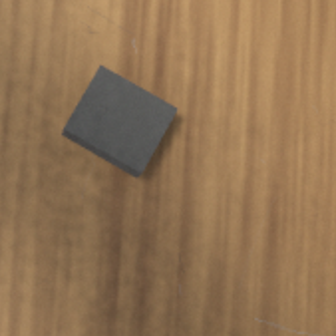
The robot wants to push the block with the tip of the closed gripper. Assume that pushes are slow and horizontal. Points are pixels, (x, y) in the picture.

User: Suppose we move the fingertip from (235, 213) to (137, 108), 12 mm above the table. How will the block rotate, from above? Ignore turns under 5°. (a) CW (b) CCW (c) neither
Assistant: b
